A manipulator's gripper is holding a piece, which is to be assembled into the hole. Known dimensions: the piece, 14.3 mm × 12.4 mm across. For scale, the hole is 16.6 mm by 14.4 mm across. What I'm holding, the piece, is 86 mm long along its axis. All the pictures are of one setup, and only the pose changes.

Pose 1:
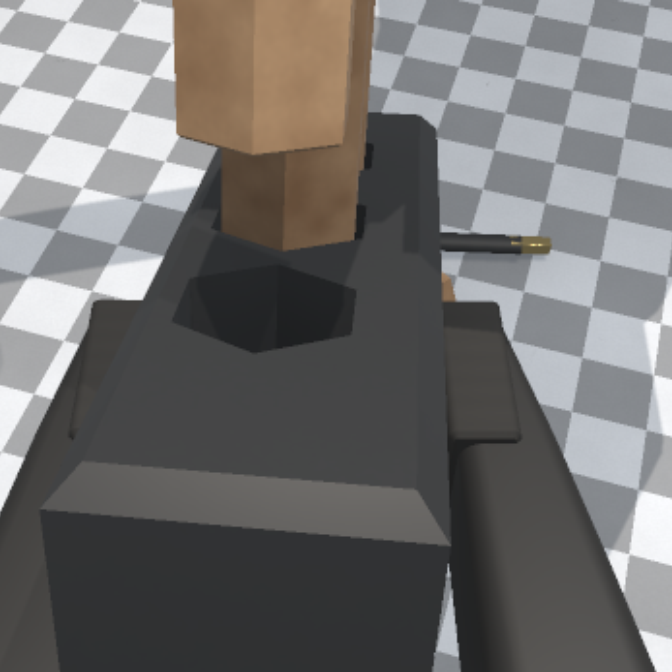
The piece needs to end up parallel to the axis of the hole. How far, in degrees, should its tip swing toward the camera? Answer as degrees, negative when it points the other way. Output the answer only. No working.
0
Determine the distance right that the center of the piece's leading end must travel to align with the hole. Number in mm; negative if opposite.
0.4
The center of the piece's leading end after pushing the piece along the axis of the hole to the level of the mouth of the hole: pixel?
(262, 292)

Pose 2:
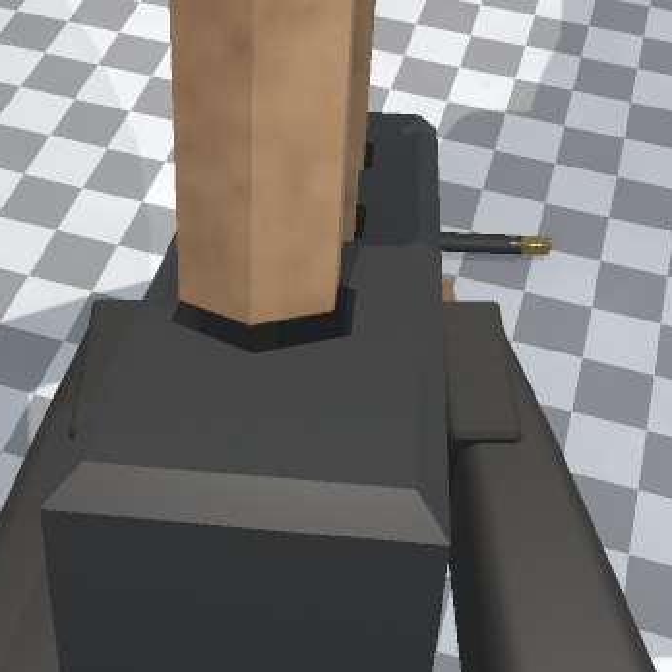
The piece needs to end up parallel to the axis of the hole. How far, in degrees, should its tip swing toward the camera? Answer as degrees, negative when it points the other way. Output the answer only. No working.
0
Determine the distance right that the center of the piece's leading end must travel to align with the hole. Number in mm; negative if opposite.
0.5
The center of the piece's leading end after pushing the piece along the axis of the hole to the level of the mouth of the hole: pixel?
(261, 300)

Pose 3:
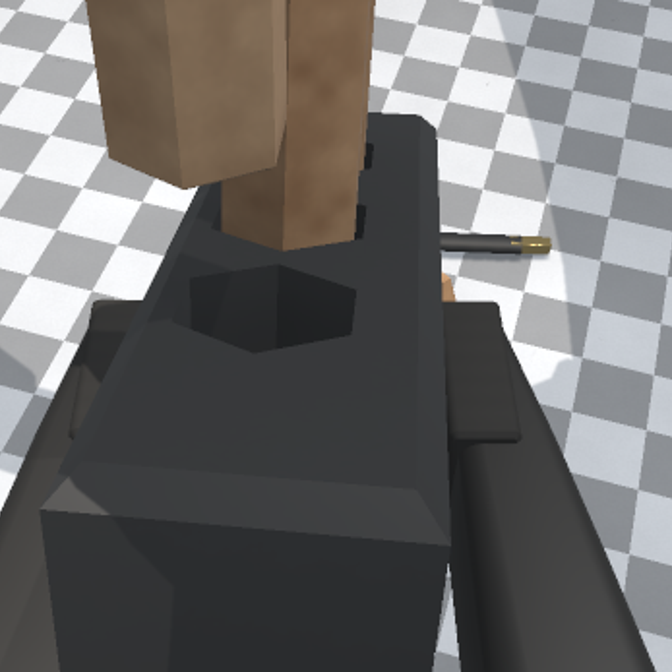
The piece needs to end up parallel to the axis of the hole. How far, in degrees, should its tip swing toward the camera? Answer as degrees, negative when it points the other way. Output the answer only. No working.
12
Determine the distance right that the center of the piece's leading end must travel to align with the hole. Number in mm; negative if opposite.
5.3
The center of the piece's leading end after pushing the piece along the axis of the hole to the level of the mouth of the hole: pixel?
(202, 300)

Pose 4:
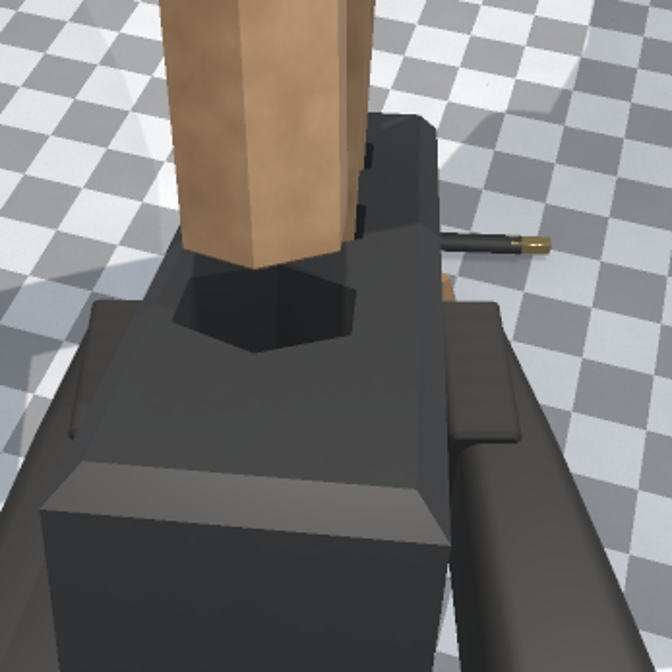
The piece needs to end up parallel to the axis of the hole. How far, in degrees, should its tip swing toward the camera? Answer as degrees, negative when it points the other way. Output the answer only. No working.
0
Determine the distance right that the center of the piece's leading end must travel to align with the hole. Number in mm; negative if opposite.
0.1
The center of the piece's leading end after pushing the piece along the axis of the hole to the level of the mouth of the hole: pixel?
(266, 295)

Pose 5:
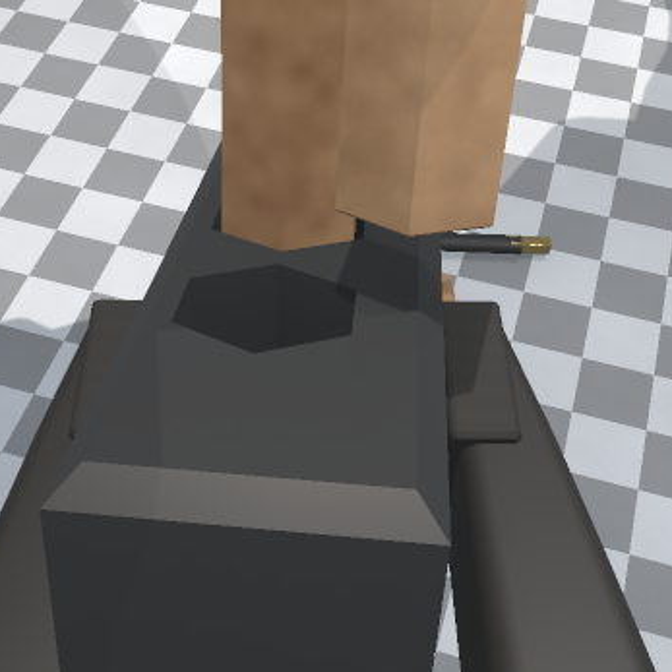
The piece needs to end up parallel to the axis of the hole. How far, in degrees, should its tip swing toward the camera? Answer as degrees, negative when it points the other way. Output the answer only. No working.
2
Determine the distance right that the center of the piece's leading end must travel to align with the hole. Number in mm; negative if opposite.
-11.8
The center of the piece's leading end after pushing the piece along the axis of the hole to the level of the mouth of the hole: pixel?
(408, 289)

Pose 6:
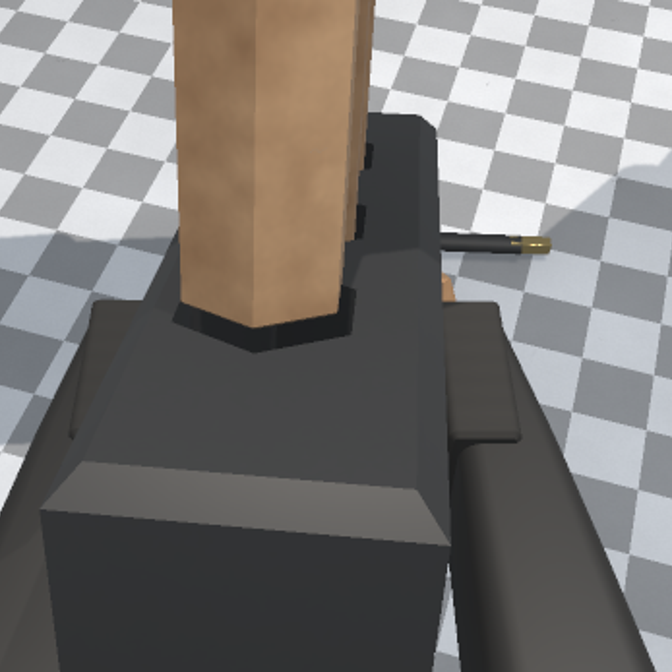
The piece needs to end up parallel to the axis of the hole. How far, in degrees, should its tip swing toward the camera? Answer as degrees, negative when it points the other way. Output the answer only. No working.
0
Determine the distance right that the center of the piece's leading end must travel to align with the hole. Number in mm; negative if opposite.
0.2
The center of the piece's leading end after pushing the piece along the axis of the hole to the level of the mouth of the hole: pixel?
(264, 303)

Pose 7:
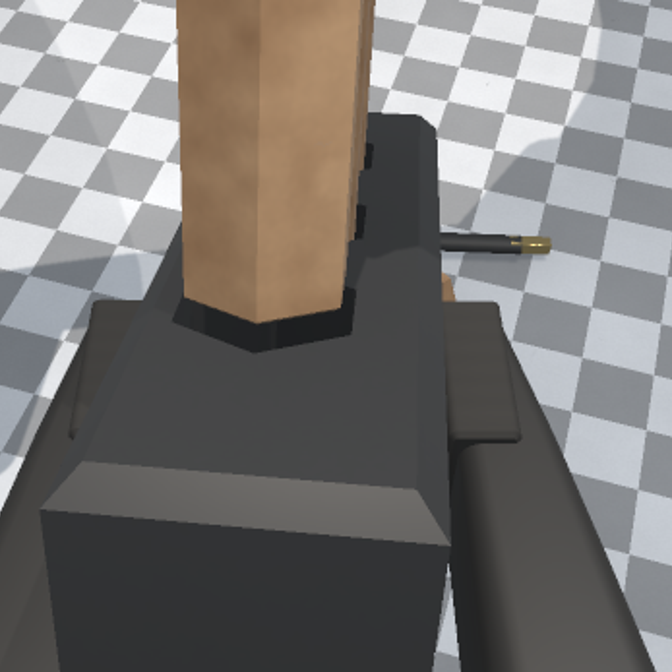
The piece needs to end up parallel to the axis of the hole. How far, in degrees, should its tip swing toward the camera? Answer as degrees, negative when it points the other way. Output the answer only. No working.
0
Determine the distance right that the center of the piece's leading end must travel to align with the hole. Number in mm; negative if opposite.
0.0
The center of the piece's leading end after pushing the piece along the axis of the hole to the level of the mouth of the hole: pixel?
(266, 305)

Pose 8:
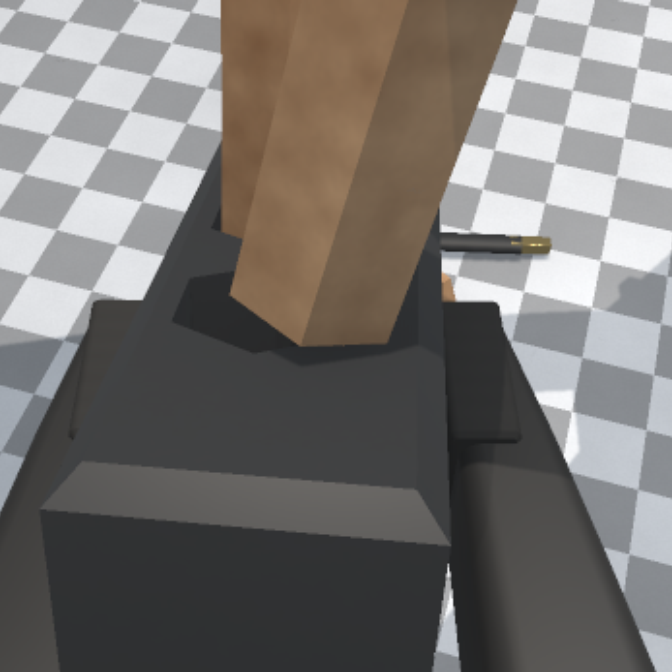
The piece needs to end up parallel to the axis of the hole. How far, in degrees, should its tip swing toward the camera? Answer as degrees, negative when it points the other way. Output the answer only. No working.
9
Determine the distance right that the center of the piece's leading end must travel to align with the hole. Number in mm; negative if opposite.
-3.8
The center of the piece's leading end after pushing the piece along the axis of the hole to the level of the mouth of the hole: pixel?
(313, 327)
